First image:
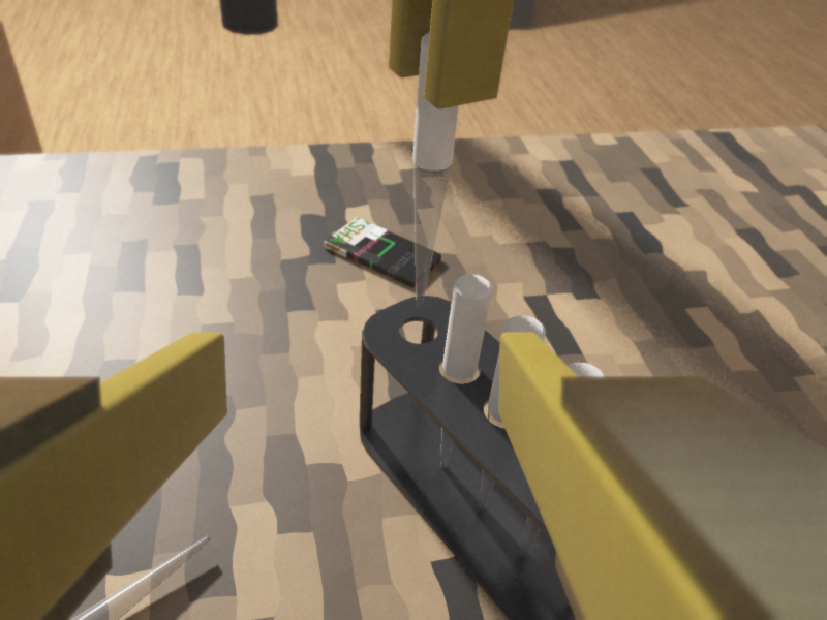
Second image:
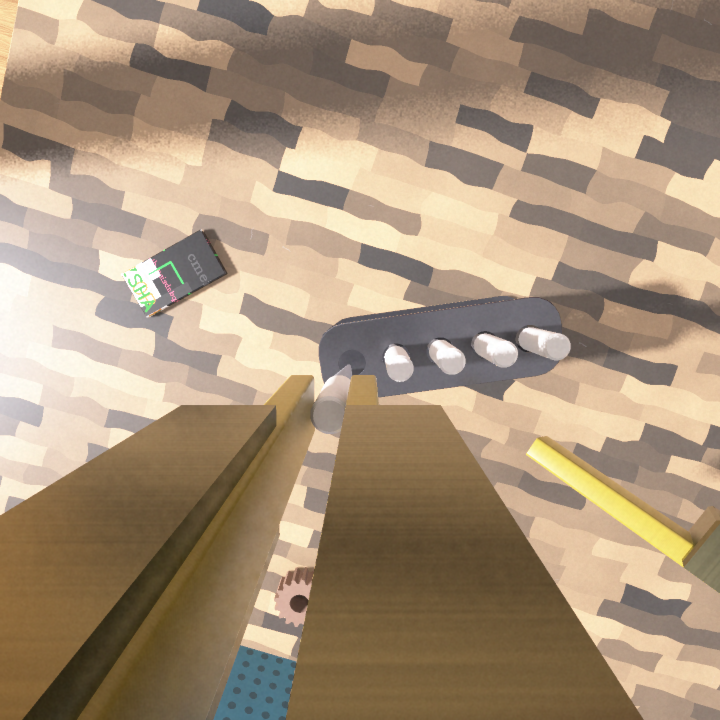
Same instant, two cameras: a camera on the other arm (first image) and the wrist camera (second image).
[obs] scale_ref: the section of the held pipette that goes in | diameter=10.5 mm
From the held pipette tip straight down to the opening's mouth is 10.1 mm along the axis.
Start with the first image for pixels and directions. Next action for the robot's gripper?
It's lined up and straight, so slide it straight in.
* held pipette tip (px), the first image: (419, 305)
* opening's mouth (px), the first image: (418, 330)
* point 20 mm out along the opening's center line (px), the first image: (423, 284)
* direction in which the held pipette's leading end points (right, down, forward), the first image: [-0.06, 0.75, 0.65]
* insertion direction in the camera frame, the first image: [-0.07, 0.75, 0.66]
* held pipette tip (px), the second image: (348, 366)
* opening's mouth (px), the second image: (352, 363)
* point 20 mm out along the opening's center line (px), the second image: (350, 370)
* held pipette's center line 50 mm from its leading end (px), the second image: (340, 388)
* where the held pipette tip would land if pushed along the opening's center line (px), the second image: (349, 363)
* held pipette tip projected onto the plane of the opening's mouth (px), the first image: (416, 328)

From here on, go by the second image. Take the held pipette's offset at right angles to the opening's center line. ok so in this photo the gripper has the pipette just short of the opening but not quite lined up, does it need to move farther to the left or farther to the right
farther to the right

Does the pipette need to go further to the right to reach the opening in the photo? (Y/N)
Y
